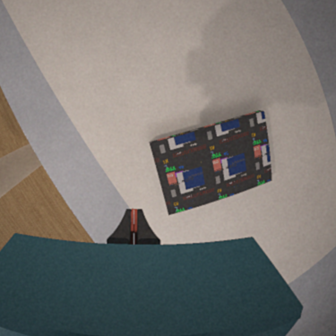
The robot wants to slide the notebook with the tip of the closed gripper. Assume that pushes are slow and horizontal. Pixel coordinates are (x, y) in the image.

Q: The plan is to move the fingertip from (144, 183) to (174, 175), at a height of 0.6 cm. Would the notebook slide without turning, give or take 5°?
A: Yes.

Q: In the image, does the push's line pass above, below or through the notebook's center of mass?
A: Through it

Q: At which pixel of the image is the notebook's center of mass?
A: (217, 163)

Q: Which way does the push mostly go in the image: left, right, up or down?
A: right
